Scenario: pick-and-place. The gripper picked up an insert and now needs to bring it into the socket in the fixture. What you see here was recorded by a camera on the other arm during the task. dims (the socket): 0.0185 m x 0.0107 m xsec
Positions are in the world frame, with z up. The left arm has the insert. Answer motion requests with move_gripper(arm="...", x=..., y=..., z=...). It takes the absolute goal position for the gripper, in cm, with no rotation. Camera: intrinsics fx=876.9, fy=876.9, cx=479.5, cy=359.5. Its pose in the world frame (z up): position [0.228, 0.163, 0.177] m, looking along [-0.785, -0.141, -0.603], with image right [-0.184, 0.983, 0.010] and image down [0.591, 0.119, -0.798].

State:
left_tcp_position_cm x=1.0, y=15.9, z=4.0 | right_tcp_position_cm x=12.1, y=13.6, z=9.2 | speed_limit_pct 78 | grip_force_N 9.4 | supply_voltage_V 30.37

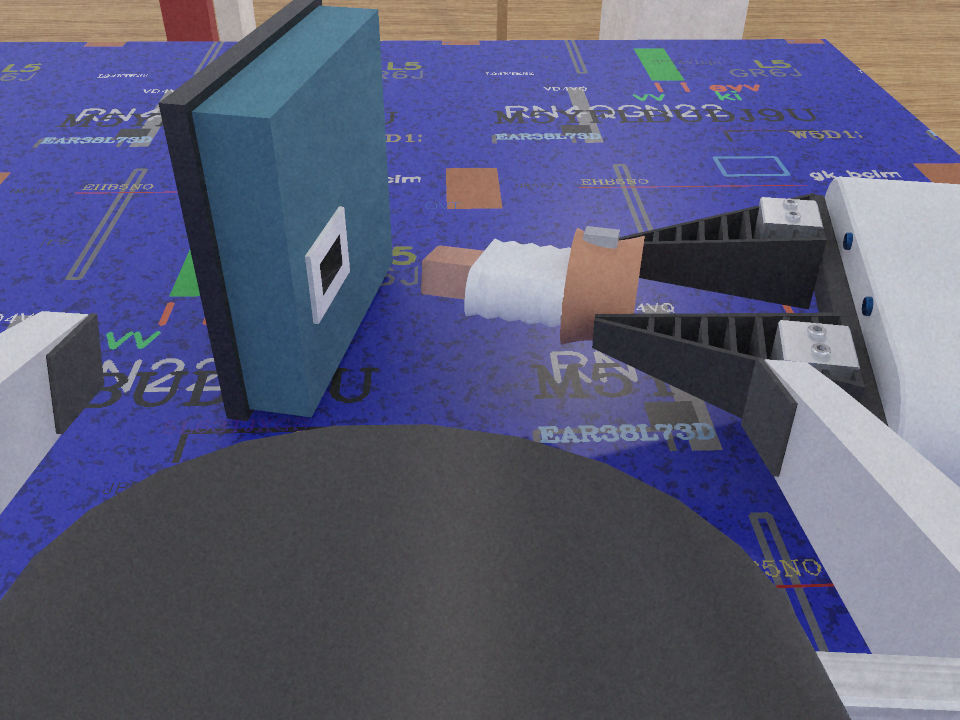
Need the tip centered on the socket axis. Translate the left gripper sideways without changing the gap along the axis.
move_gripper(arm="left", x=1.5, y=15.9, z=4.1)

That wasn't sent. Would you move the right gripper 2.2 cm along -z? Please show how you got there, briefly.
Now at x=12.1, y=13.6, z=9.2
Move by x=0.0, y=0.0, z=-2.2
x: 12.1 + 0.0 = 12.1
y: 13.6 + 0.0 = 13.6
z: 9.2 - 2.2 = 7.0
So: move_gripper(arm="right", x=12.1, y=13.6, z=7.0)
